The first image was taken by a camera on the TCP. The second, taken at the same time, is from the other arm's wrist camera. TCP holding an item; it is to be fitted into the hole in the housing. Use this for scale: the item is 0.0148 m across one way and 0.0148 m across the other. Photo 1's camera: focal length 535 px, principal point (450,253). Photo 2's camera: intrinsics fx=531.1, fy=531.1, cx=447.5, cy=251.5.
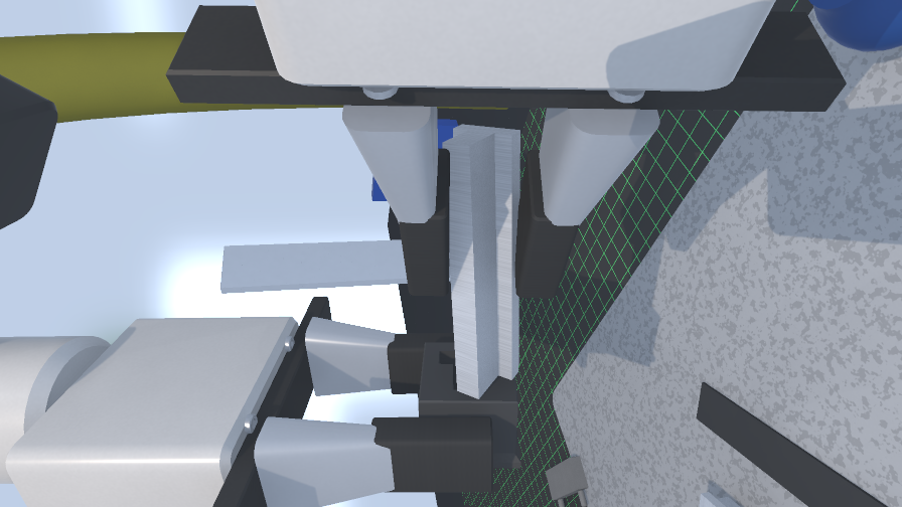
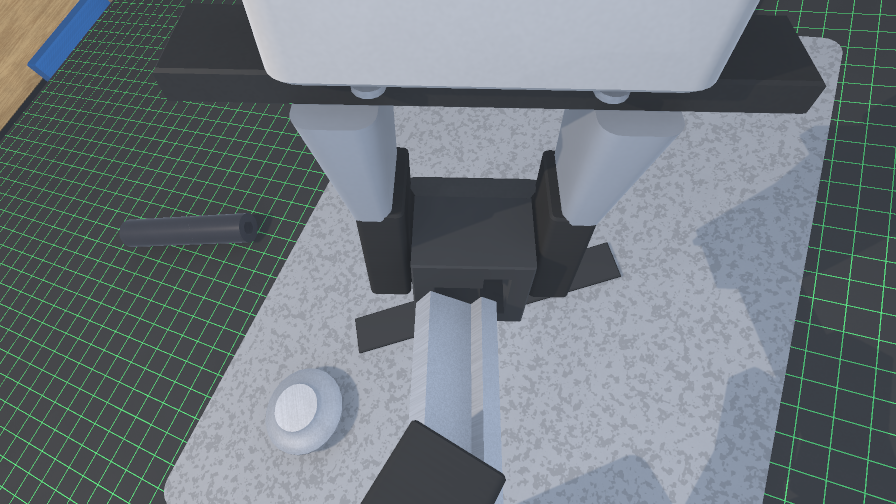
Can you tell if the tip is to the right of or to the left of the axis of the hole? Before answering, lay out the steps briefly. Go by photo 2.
Tip at (451,306), hole at (470,297)
Gap along the axis ≈ 0.5 mm
Pushed straight in, it lands at (451,304)
Its miss has a component of 19.6 px to the left
Scale that way ≈ 4.4 px/mm
Offset = 19.6 / 4.4 = 4.5 mm
=> left

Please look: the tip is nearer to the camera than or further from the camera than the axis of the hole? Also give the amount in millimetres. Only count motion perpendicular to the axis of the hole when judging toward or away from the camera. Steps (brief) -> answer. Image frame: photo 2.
Photo 2: tip at (451,306), hole at (470,297)
Photo 1: tip at (481,378), hole at (467,369)
Let g be the gap along the axis, d the offset away from photo 2's camera, and s the offset to the right in photo 2
s ≈ -4.5 mm
In photo 2 it looks 2.0 mm out along the axis: 0.89 g + 0.46 d + 0.01 s = 2.0
In photo 1 it looks 3.8 mm across the axis (right is positive): 1.0 d - 0.04 s = 3.8
Solving: g = 0.4 mm, d = 3.6 mm
=> further, 3.6 mm

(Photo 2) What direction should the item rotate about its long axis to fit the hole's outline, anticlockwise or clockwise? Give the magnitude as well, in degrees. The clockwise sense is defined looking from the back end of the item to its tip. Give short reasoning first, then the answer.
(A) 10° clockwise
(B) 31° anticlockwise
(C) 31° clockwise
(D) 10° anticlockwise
Across its tip, its midline runs from (423,297) to (477,314)
Matched to the hole, that would run from (418,305) to (483,306)
So it's rolled about 31° clockwise
=> B

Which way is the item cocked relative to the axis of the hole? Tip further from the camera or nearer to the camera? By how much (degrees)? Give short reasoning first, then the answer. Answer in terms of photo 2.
Tip at (451,306)
20 mm back along its center line: (449,390)
If it were straight, that would be at (450,392)
The difference has a component of 1.3 px nearer to the camera
At about 1.48 px/mm, that's 1.3 / 1.48 = 0.9 mm
Its back end leans asin(0.9 / 20) = 3° that way, so its tip points further from the camera
=> further, 3°

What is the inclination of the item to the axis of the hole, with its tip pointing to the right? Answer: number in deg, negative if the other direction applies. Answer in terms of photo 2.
0

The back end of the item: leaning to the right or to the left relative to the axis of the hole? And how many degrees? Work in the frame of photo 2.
0°
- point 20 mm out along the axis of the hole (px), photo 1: (468,309)
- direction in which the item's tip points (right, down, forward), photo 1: [0.05, 0.89, 0.46]
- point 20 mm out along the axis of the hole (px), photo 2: (471,384)
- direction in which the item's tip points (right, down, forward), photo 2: [0.02, -0.82, 0.57]
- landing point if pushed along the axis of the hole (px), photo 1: (481,379)

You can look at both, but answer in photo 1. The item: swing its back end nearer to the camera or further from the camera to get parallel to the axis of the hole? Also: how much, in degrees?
0°

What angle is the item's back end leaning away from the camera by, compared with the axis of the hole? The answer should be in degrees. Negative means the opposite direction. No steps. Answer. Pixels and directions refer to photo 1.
0

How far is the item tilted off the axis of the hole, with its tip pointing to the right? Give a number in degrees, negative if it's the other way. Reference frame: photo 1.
2

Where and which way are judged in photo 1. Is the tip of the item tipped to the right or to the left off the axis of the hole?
right
